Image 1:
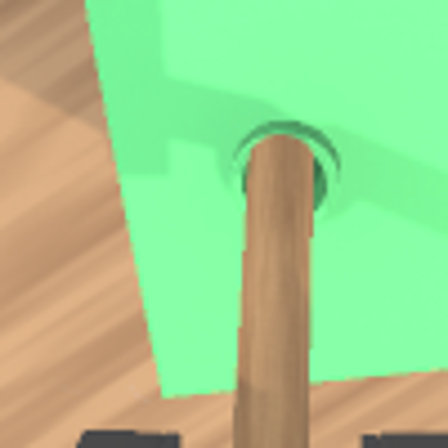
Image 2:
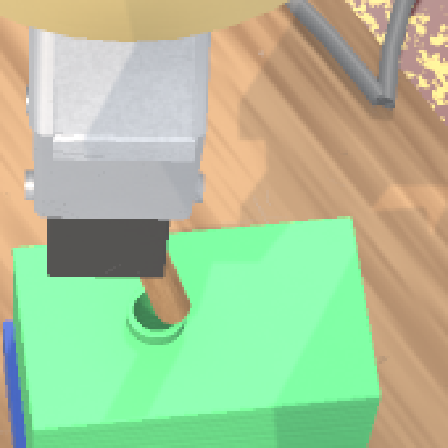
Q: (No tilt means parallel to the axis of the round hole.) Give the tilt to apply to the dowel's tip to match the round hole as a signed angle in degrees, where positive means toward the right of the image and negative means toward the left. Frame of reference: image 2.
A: -13°

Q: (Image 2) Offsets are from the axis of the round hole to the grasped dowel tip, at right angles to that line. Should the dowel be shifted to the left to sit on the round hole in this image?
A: Yes

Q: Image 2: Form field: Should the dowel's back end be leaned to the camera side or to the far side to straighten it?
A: The back end should be leaned 3° to the far side.

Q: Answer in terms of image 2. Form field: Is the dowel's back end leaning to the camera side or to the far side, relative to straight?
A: The back end leans 3° to the camera side.
